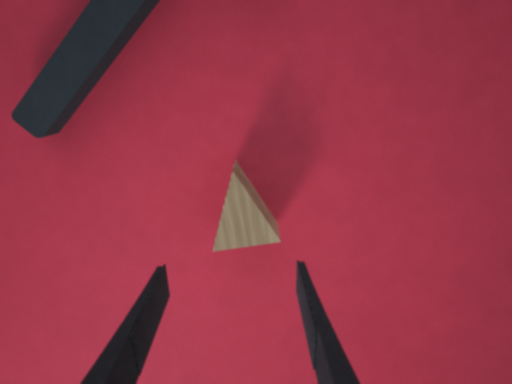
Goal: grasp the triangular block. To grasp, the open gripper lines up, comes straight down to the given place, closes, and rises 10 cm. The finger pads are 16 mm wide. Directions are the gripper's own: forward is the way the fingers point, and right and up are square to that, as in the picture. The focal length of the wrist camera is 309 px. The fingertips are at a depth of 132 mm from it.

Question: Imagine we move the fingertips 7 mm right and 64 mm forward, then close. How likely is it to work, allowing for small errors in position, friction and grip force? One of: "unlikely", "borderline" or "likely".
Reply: borderline

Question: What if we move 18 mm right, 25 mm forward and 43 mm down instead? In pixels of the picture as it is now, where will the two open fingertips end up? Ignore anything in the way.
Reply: [221, 317] and [320, 314]

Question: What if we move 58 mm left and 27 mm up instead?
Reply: [14, 227] and [153, 223]
